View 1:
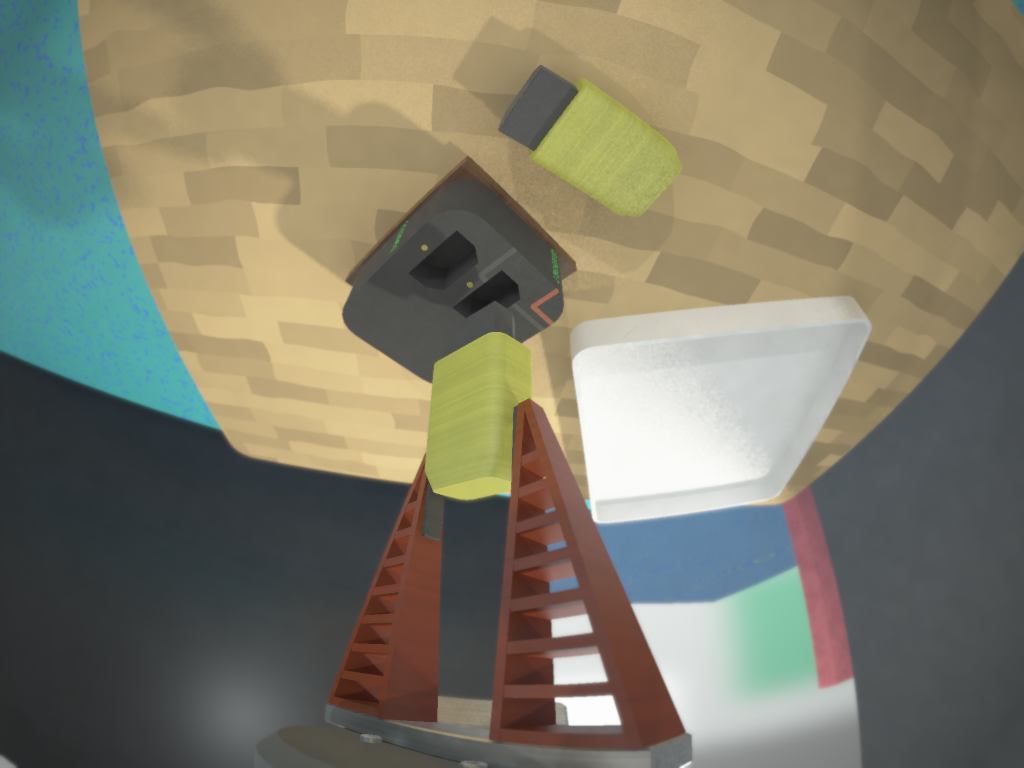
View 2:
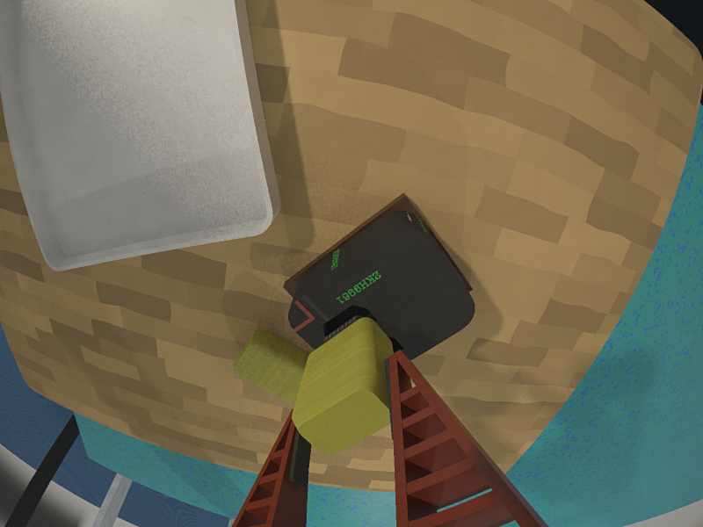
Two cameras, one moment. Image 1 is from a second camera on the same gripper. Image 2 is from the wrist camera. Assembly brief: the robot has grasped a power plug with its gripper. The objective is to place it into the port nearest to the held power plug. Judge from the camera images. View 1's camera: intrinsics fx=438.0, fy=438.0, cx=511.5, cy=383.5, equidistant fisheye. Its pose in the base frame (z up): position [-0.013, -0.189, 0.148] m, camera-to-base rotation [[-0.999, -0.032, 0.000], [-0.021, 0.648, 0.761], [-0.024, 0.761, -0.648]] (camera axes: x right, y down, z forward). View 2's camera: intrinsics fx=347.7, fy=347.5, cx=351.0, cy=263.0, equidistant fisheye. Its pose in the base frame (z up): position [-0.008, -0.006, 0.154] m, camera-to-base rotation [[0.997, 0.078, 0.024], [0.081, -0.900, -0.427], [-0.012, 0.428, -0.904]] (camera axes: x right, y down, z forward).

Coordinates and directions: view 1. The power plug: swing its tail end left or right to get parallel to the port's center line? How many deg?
left, 3°

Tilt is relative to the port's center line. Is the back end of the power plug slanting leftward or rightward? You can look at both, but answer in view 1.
It slants rightward.

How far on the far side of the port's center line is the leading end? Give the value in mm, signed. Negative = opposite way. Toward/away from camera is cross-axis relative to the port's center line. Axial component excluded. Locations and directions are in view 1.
2

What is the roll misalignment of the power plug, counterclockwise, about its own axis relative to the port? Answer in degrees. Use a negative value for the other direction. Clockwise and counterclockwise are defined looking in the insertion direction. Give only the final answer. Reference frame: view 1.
0

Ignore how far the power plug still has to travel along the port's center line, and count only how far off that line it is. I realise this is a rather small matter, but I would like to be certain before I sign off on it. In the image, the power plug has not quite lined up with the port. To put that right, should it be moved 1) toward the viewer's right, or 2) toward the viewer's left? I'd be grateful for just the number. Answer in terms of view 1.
1

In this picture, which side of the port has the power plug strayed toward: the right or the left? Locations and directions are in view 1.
It has strayed toward the left.

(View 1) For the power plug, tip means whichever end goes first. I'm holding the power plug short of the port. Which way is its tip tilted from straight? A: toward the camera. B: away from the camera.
A

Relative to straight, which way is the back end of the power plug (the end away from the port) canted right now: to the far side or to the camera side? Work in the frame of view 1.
Far side
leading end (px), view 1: (482, 325)
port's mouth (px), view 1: (489, 300)
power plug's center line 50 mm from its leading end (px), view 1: (477, 472)
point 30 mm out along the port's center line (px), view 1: (483, 364)
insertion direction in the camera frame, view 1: [0.02, -0.76, 0.65]
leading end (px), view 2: (350, 337)
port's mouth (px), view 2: (347, 324)
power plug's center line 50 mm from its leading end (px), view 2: (345, 414)
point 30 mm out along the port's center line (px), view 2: (345, 371)
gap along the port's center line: 11 mm
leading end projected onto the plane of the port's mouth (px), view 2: (350, 322)
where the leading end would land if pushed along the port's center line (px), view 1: (485, 304)
